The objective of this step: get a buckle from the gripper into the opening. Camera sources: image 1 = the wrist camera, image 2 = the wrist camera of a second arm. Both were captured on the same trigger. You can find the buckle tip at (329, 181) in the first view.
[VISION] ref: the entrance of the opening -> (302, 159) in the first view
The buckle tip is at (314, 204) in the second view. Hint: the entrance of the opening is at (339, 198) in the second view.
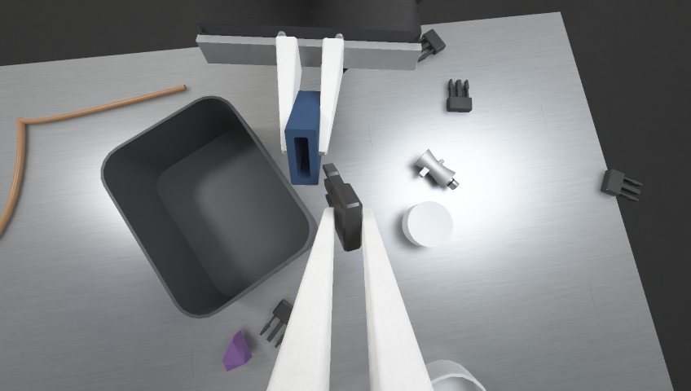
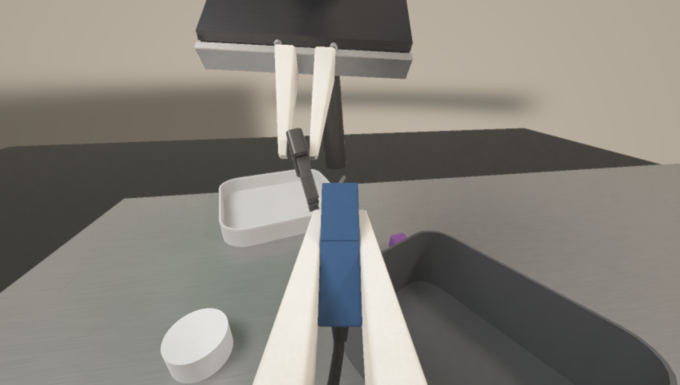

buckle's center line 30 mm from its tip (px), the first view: (347, 218)
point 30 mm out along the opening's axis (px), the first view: (294, 199)
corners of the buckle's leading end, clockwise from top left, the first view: (322, 164), (333, 162), (335, 195), (325, 197)
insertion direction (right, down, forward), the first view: [-0.01, -0.65, 0.76]
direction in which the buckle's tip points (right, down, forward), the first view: [-0.31, -0.58, 0.75]
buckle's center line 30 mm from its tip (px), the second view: (299, 154)
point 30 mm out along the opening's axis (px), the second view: (339, 143)
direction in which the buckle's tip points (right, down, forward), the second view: [0.30, 0.90, -0.32]
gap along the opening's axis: 1 mm
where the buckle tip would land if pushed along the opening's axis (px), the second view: (313, 207)
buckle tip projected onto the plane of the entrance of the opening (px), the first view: (329, 179)
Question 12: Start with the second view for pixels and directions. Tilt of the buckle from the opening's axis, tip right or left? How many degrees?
right, 18 deg
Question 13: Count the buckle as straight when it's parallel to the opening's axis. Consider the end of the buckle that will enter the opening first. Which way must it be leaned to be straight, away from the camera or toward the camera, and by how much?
Toward the camera, 3°
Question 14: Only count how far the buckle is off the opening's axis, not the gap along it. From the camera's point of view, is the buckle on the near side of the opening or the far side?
The far side.
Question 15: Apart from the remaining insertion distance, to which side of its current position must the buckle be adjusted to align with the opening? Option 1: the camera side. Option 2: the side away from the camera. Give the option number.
1
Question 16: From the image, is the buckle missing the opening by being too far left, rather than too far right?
Yes
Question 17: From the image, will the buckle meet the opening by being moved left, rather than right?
No
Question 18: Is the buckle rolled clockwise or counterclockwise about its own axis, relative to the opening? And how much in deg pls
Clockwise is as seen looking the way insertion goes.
counterclockwise, 3 deg
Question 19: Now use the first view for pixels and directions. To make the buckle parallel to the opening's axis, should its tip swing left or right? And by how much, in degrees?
right, 17 deg
